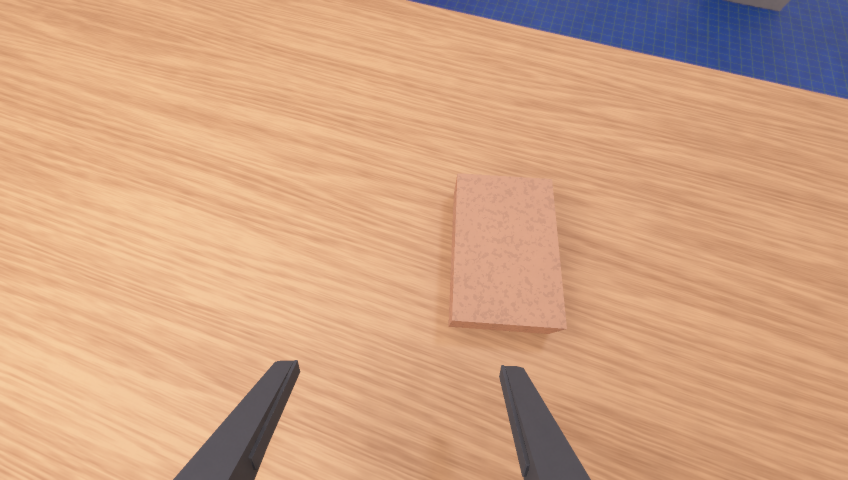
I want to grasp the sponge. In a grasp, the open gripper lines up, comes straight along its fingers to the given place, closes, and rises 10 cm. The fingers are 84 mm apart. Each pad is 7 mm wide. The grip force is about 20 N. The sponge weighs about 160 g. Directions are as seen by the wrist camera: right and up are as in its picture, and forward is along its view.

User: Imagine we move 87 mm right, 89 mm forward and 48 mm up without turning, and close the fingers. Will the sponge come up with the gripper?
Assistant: No

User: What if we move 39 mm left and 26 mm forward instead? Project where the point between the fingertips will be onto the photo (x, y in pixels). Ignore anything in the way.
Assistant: (326, 346)

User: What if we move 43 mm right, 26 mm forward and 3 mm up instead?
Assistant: (489, 340)

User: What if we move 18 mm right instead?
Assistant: (441, 368)

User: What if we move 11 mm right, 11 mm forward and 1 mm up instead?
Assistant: (426, 355)
